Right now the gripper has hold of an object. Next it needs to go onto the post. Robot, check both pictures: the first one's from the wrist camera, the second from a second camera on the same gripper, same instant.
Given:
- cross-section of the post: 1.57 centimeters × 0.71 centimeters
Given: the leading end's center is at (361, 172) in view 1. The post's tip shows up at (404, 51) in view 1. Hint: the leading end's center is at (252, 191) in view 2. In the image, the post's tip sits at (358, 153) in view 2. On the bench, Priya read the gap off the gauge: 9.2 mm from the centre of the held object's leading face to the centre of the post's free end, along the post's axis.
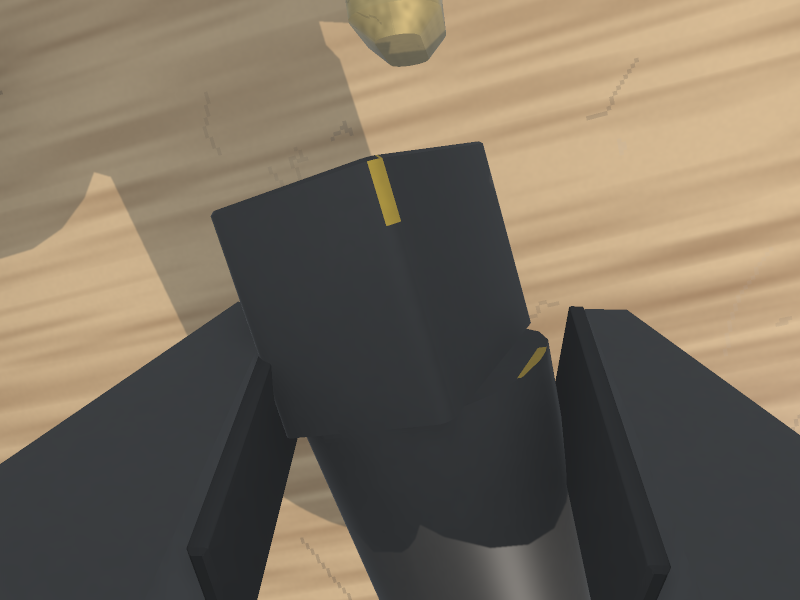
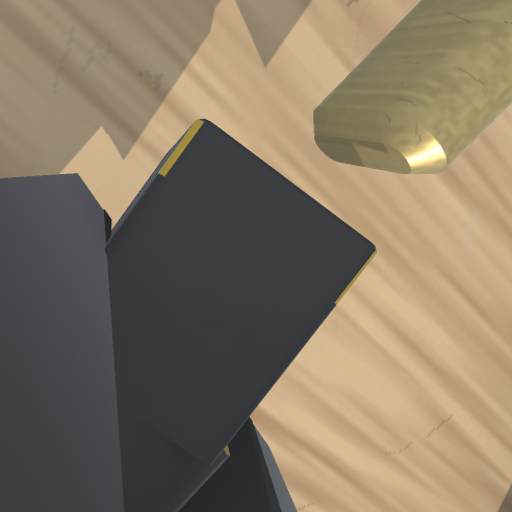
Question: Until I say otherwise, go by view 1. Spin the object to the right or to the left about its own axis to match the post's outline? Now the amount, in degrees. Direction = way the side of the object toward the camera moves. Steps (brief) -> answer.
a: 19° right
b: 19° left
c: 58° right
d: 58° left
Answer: Across its leading end, its midline runs from (294, 195) to (439, 145)
Matched to the post, that would run from (281, 197) to (446, 145)
So it's rolled about 19° to the left
=> a
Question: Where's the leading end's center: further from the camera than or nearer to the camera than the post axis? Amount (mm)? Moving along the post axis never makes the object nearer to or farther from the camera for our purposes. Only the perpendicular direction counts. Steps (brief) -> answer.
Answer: View 1: leading end at (361, 172), post at (404, 51)
View 2: leading end at (252, 191), post at (358, 153)
Let g be the gap along the axis, d the offset away from view 1's camera, and s the offset to the right in view 1
s ≈ -4.9 mm
In view 1 it looks 9.0 mm out along the axis: 0.98 g + 0.21 d + 0.01 s = 9.0
In view 2 it looks -4.1 mm across the axis (right is positive): -0.63 d + 0.78 s = -4.1
Solving: g = 9.1 mm, d = 0.4 mm
=> 0.4 mm further
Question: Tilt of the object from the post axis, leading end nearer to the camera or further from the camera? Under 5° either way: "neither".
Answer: neither
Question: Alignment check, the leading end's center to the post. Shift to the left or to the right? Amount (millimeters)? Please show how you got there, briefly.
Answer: Leading end at (361, 172), post at (404, 51)
Gap along the axis ≈ 9.2 mm
Pushed straight on, it lands at (345, 61)
Its miss has a component of 59.0 px to the left
Scale that way ≈ 11.98 px/mm
Offset = 59.0 / 11.98 = 4.9 mm
=> 4.9 mm right
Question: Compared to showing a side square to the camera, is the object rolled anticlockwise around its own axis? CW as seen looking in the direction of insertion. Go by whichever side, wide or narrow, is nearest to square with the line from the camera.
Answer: Yes
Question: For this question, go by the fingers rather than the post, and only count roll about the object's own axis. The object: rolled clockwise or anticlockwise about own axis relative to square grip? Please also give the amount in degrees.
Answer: 23° anticlockwise
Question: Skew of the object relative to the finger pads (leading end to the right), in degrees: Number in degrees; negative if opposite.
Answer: -17
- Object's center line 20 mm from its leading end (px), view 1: (426, 385)
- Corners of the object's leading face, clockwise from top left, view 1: (202, 214), (370, 154), (485, 139), (357, 182)
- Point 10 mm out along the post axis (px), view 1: (419, 173)
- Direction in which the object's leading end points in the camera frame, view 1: [-0.29, -0.94, -0.16]
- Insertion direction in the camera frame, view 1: [-0.13, -0.97, -0.18]
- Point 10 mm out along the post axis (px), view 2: (276, 236)
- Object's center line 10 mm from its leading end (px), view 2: (181, 286)
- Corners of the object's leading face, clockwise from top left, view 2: (201, 113), (385, 251), (284, 239), (167, 152)
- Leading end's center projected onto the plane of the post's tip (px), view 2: (331, 111)
